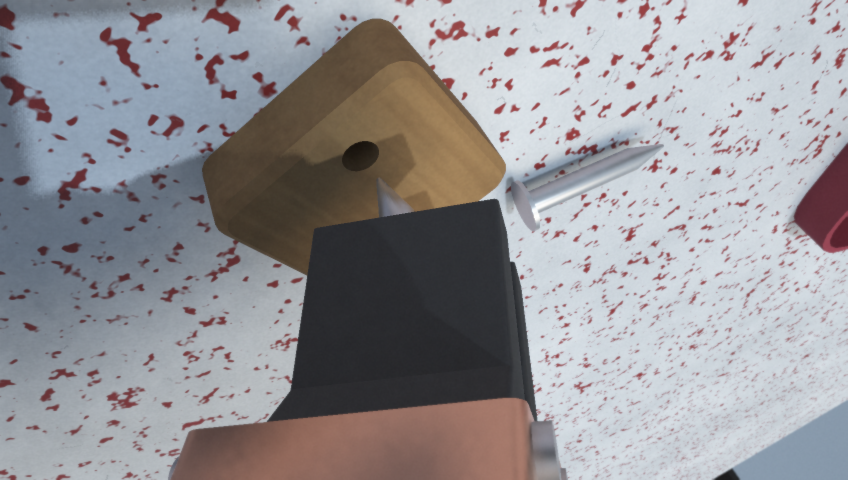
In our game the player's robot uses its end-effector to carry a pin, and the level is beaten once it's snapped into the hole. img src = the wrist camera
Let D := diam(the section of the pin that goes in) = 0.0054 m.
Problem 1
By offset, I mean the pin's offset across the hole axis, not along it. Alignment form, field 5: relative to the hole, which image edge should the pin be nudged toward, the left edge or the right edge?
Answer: Left edge
